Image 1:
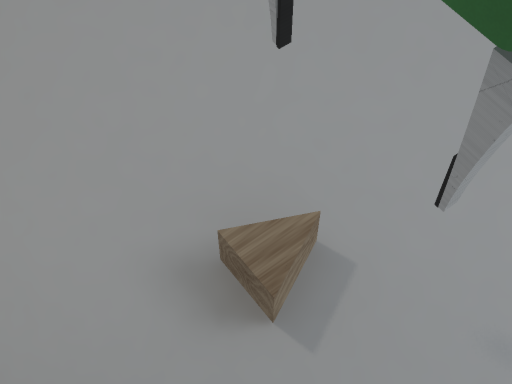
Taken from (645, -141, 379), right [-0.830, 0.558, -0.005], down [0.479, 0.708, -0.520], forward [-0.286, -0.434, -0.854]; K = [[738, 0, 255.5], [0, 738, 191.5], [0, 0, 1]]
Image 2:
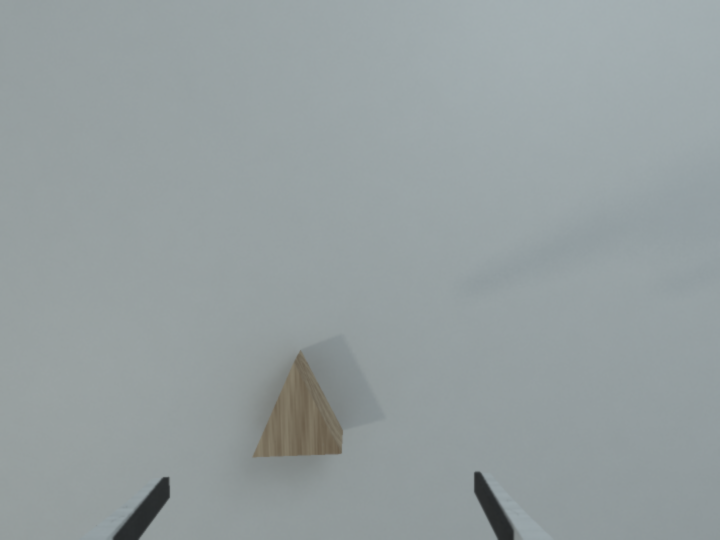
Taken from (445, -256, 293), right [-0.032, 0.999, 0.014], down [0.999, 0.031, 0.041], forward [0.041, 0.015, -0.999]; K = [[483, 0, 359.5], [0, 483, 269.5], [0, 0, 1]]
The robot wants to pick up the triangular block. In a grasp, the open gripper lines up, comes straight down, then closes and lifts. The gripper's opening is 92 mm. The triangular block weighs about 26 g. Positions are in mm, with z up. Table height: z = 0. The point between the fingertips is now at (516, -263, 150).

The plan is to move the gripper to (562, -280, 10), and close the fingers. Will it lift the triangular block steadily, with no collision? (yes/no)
no

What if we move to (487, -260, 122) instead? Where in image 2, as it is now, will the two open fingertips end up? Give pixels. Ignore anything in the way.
(210, 368) and (467, 364)

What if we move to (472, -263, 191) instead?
(100, 375) and (529, 369)

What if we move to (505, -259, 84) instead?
(236, 387) and (446, 384)

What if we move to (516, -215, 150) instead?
(330, 490) and (630, 485)

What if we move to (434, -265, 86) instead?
(224, 224) and (439, 222)

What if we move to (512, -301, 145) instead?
(54, 461) and (351, 456)
